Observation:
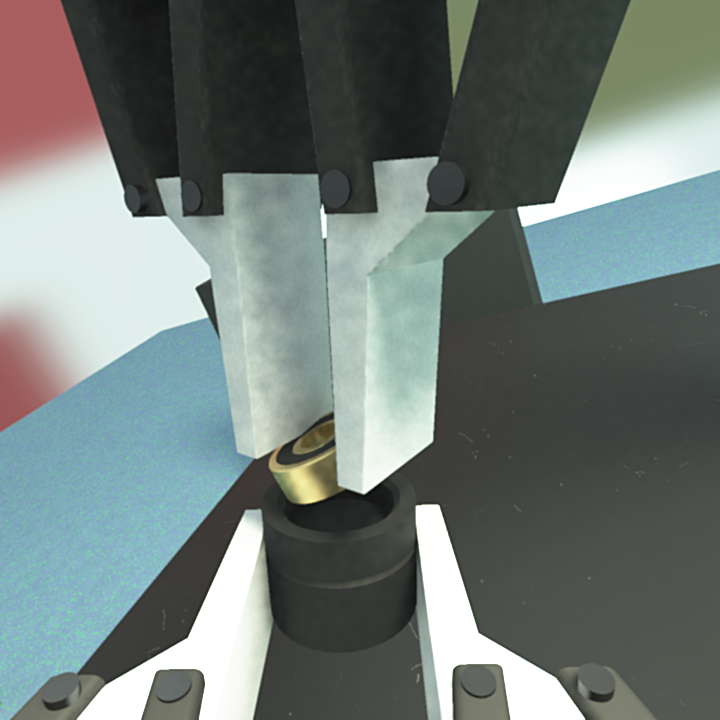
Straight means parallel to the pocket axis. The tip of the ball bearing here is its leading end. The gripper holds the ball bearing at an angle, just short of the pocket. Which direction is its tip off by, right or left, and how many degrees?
Right, 25 degrees

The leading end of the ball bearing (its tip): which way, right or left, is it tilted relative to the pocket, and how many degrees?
Right, 25°

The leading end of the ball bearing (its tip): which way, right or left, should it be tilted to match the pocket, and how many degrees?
Left, 25°

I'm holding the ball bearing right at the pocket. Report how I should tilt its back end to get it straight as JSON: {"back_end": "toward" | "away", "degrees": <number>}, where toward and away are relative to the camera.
{"back_end": "toward", "degrees": 3}

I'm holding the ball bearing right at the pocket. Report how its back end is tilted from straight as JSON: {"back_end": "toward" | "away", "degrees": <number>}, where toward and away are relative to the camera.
{"back_end": "away", "degrees": 3}

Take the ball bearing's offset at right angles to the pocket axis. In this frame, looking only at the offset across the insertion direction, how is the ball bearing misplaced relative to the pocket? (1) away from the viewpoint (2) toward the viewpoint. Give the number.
2
